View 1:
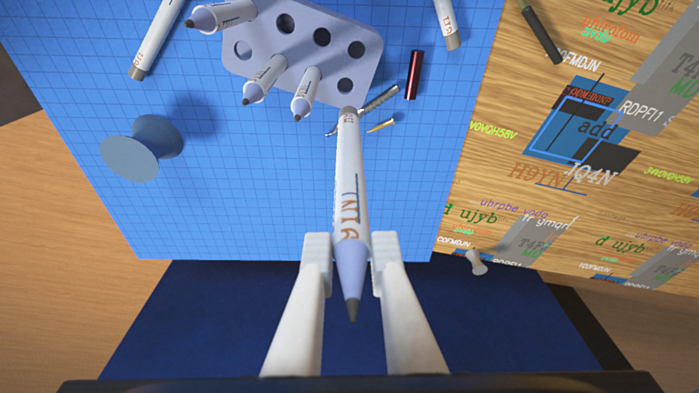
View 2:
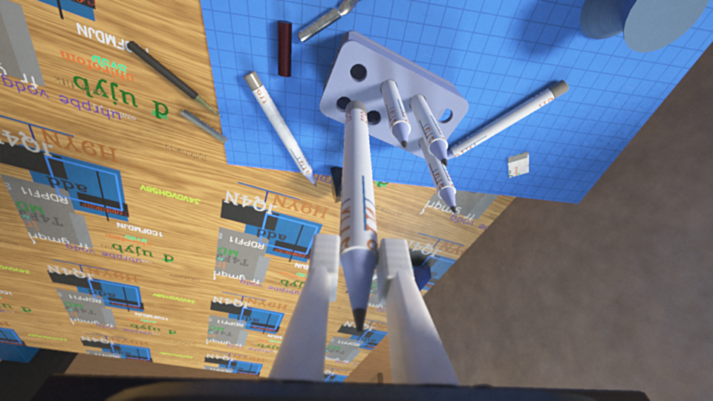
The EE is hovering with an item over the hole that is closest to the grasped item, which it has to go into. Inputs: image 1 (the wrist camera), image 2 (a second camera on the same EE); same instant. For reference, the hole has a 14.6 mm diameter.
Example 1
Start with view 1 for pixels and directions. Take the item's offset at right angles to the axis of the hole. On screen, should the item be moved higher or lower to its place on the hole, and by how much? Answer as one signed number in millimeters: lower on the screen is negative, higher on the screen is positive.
-1.9 mm
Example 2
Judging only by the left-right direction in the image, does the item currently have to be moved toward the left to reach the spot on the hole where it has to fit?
Yes
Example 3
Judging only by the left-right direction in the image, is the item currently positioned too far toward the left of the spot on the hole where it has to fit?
No
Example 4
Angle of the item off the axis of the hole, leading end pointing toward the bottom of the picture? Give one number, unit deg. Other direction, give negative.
0
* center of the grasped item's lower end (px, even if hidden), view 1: x=348, y=114
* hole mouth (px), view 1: x=345, y=86
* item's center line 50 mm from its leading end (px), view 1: x=349, y=148
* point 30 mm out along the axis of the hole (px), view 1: x=345, y=96
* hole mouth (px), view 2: x=358, y=73
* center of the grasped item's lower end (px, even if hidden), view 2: x=356, y=109
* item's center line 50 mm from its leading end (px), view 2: x=356, y=147
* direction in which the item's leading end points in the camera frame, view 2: [-0.01, -0.64, 0.77]
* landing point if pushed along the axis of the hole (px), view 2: x=355, y=75
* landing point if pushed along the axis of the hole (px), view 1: x=348, y=84
